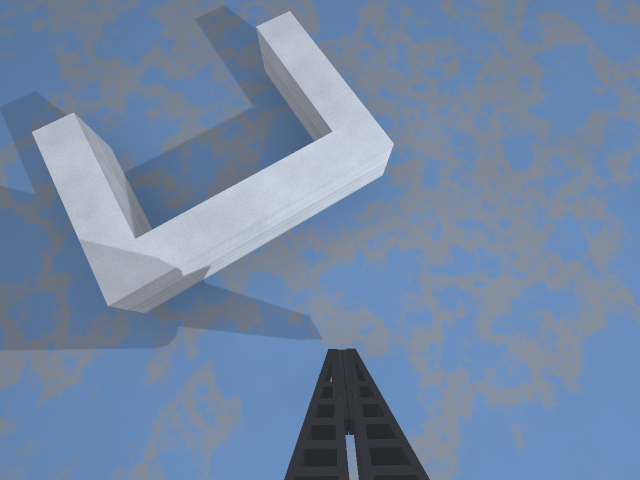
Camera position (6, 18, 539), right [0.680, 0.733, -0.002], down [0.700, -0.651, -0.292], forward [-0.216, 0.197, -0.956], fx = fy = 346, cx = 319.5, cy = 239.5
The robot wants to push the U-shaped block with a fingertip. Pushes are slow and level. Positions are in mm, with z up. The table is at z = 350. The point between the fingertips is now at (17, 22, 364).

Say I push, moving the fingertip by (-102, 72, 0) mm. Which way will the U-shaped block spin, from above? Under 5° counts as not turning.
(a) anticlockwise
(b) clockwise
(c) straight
a

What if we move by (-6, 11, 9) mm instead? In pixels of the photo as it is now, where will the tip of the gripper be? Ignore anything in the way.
(351, 329)

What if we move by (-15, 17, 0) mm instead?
(345, 307)
